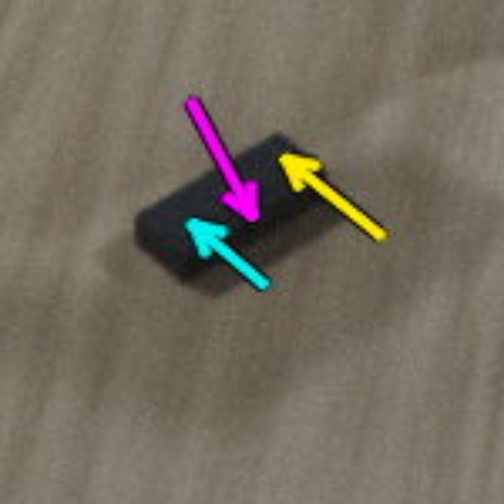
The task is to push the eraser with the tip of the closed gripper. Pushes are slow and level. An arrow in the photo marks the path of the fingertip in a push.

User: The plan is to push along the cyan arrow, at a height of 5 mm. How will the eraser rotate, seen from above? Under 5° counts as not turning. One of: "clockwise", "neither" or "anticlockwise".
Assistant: clockwise
